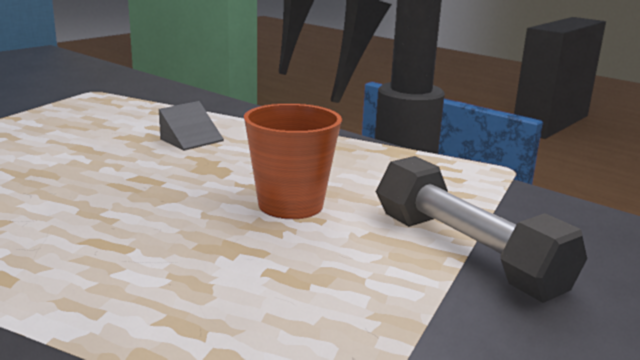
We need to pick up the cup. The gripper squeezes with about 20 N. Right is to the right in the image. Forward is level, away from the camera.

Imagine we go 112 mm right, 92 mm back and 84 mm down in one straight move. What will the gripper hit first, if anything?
The cup
